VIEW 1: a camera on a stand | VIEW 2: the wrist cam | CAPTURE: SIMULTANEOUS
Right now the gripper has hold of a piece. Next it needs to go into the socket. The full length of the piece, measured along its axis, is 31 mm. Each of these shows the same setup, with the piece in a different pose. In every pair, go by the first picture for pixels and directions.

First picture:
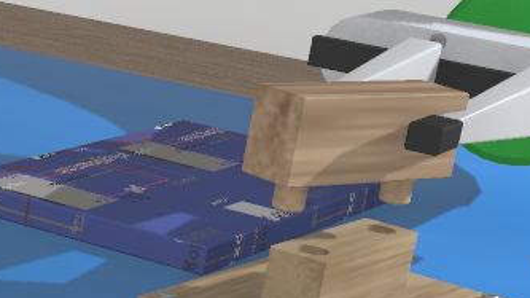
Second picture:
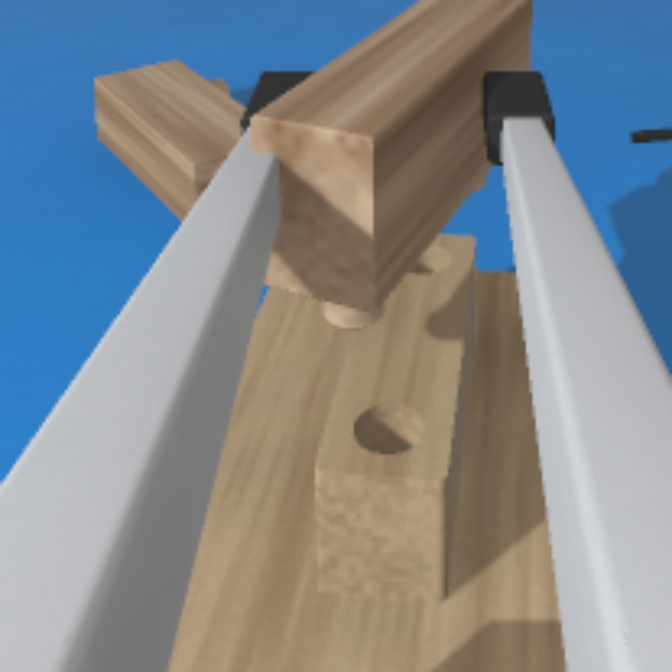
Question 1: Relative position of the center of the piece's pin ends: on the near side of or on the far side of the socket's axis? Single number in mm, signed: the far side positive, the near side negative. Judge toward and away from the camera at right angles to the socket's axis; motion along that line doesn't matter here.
-6.7
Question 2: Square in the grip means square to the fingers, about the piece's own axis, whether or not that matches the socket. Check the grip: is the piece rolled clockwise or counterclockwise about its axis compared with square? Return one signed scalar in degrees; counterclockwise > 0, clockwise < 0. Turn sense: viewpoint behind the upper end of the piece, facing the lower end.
-23
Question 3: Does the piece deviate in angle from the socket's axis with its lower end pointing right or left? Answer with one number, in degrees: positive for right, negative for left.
0
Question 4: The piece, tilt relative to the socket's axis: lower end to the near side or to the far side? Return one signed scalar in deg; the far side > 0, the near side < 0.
0
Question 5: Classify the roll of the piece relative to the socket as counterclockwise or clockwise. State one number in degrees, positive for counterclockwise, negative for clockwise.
-17

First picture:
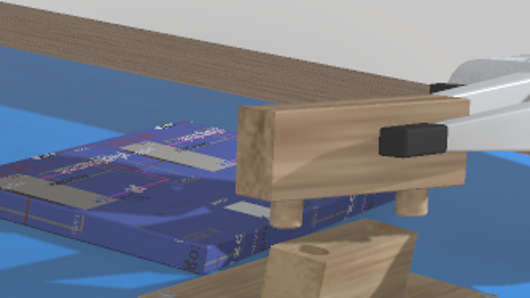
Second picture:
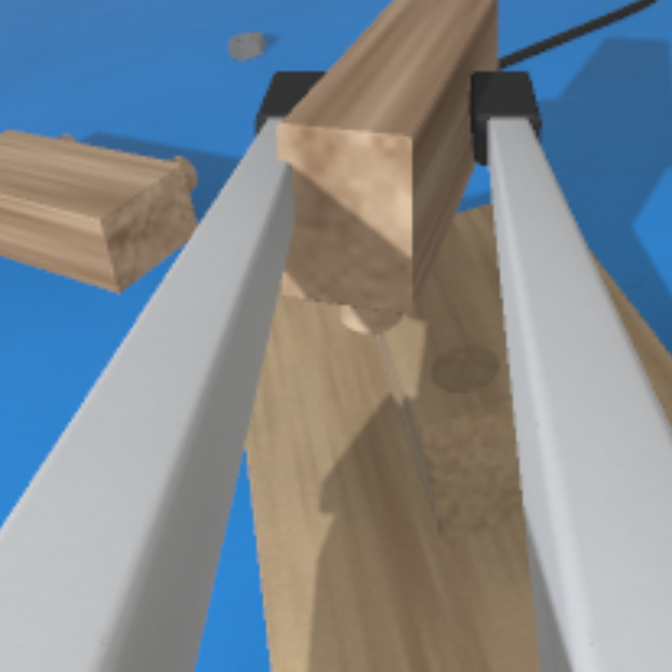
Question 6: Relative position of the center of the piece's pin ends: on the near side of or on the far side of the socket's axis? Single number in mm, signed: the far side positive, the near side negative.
-3.4
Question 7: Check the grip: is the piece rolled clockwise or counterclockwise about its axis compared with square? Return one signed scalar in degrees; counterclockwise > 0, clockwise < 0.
-13
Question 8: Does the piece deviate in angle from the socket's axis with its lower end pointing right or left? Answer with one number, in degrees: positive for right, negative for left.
+9
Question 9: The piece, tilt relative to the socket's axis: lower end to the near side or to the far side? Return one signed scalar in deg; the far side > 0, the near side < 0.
-4
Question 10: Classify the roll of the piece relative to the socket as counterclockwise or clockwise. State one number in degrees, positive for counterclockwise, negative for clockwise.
-28

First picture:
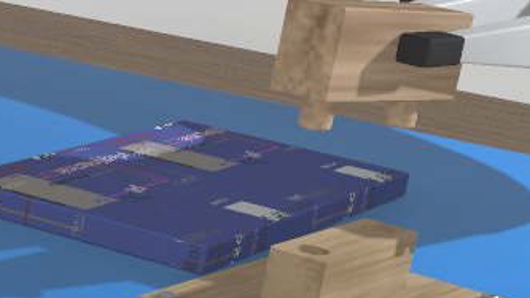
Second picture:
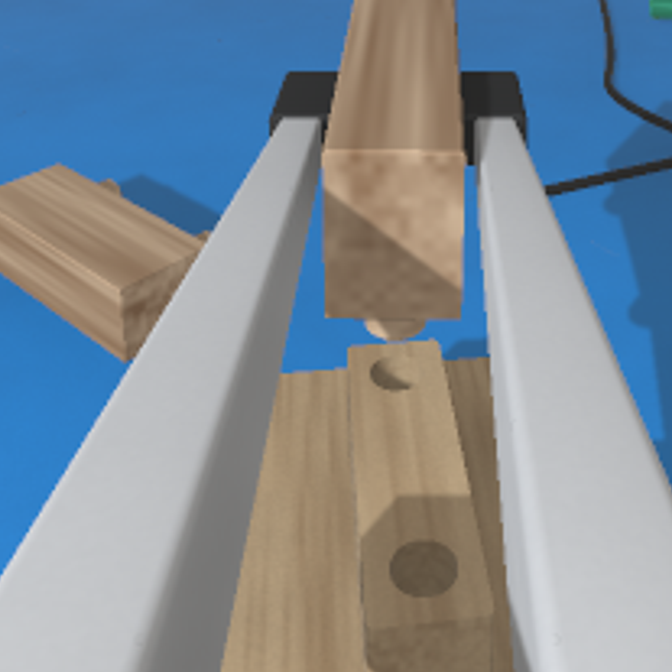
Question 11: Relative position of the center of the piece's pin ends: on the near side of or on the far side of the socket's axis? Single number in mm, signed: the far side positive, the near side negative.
-7.8
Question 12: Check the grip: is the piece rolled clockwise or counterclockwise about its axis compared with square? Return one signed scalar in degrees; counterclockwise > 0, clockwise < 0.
0
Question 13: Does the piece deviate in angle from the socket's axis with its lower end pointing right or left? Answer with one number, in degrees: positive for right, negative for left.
-1
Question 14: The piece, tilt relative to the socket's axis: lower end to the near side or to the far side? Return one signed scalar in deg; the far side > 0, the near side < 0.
-3
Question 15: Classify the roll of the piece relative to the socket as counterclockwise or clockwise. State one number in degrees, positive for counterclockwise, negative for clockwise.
-7

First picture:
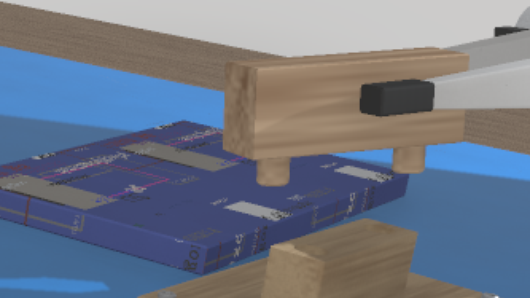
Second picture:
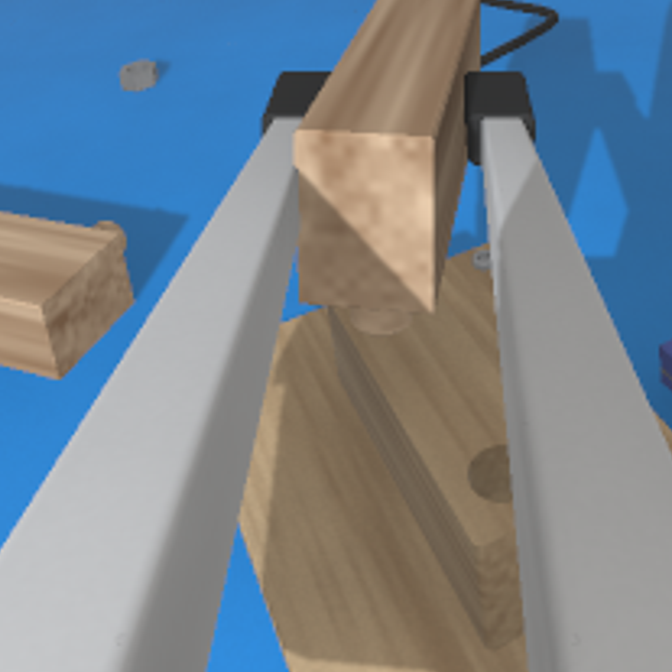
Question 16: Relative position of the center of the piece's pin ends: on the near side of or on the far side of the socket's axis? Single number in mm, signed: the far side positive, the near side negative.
-7.7
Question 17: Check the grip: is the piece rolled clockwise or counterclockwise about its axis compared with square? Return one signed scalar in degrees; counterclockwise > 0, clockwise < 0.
-8
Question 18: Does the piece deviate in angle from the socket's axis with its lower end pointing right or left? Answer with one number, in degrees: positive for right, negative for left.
+8
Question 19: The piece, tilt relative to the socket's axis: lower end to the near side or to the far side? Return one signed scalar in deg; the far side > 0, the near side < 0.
-1
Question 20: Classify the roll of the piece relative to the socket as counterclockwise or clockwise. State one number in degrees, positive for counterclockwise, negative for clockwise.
-33
